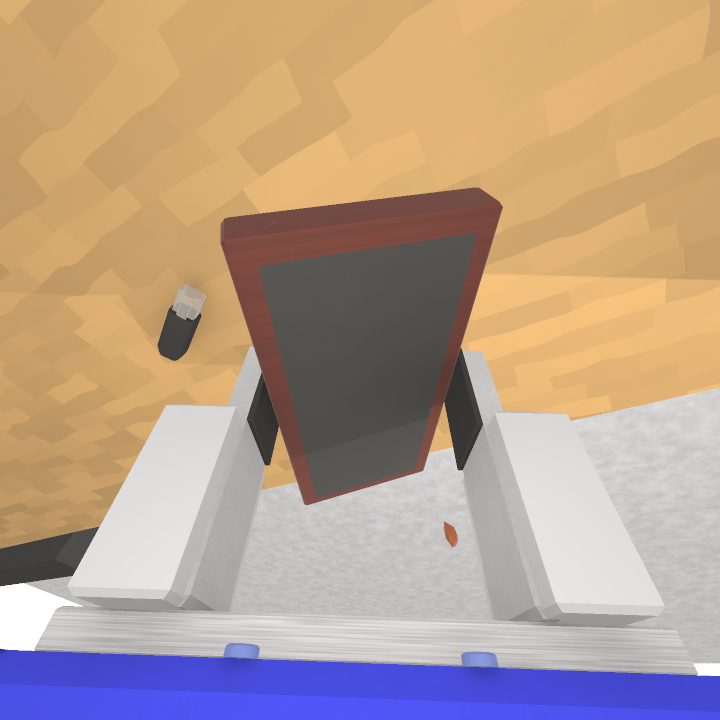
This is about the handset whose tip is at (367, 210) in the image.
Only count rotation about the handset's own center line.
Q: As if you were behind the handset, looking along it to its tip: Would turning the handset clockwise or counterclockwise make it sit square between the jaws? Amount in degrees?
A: 18 deg counterclockwise

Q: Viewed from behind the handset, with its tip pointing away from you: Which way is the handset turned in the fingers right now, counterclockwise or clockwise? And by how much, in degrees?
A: 18 deg clockwise

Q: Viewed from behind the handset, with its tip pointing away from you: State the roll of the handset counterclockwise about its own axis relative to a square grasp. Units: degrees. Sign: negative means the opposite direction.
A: -18
